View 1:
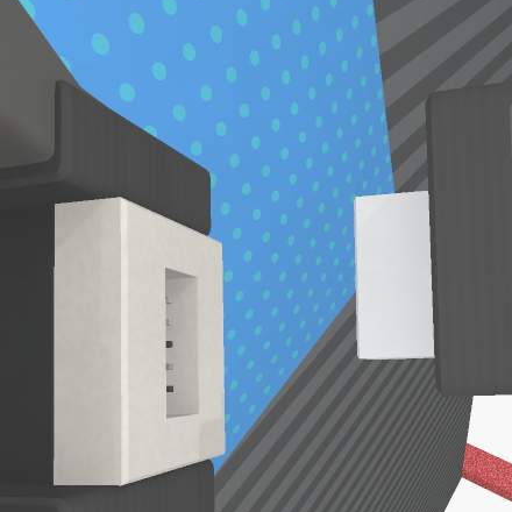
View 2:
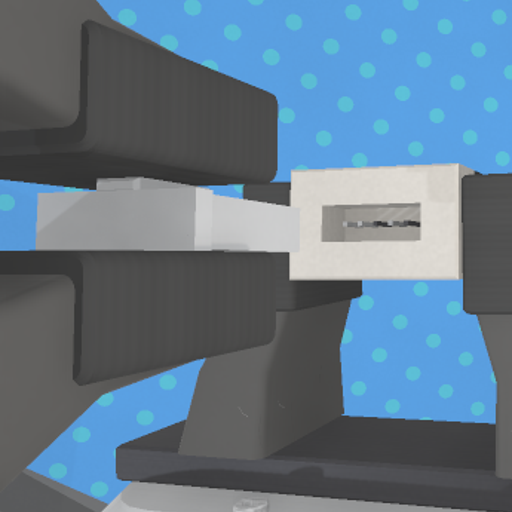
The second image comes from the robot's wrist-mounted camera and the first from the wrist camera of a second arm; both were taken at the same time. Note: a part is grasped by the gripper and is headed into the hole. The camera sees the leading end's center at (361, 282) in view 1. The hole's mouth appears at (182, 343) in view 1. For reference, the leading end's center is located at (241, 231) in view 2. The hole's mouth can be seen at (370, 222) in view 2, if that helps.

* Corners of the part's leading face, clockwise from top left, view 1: (352, 197), (366, 213), (370, 359), (356, 358)
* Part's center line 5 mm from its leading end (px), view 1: (410, 279)
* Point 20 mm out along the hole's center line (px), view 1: (355, 335)
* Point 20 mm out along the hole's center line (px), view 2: (288, 213)
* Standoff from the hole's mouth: 21.5 mm
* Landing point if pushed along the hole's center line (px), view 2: (338, 237)
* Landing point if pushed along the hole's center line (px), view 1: (169, 294)

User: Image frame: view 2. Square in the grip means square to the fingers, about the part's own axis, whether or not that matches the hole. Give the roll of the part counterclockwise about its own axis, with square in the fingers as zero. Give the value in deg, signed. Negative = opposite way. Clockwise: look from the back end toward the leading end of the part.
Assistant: 0

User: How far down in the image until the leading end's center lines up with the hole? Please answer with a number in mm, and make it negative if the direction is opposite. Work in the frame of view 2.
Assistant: -2.6

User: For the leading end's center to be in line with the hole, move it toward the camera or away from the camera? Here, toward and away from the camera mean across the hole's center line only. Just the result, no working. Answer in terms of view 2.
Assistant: Toward

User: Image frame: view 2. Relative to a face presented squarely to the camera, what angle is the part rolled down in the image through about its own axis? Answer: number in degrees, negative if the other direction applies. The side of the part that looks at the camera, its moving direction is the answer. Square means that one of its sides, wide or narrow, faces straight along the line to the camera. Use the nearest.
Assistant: -5

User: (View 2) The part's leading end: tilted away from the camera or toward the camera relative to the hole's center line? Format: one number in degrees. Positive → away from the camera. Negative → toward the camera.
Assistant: 0

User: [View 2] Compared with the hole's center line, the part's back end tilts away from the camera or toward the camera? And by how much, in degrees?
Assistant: 0°

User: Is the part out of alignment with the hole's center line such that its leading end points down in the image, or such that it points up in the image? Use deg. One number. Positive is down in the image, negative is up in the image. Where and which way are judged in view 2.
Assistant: +1

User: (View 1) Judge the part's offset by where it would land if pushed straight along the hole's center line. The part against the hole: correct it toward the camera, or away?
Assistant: away

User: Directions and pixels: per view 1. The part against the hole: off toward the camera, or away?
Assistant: toward the camera

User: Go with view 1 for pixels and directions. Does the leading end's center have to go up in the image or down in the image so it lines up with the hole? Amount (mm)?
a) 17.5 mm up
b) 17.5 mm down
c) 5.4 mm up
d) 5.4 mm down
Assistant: d

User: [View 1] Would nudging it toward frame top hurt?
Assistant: Yes
